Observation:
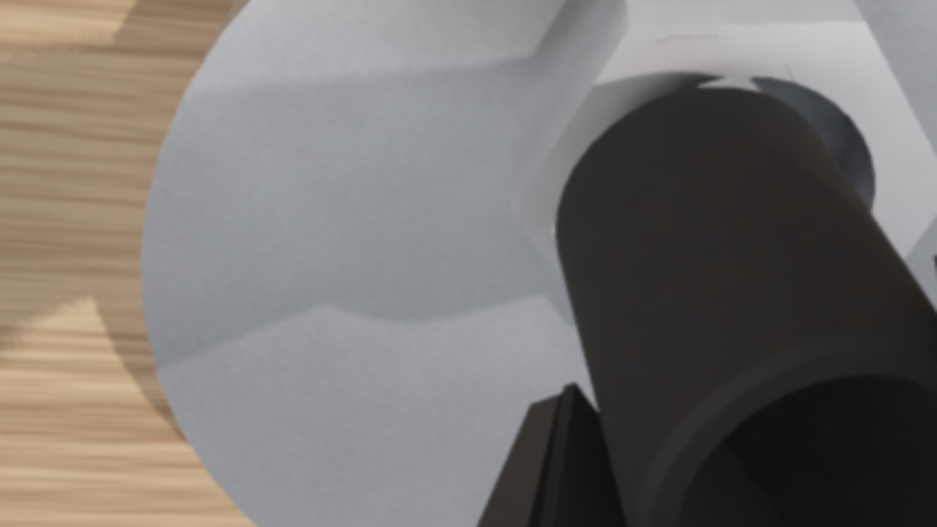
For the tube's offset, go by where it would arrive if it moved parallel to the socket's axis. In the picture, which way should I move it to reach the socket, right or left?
right

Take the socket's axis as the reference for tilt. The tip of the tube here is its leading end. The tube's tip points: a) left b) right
a

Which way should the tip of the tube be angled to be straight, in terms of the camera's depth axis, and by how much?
Away from the camera, 3°

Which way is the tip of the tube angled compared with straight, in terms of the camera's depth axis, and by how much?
Toward the camera, 3°

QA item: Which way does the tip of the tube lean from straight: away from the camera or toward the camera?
The tip leans 3° toward the camera.

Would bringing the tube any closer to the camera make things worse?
Yes

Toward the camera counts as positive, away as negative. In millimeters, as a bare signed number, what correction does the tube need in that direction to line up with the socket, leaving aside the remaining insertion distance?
-3.2
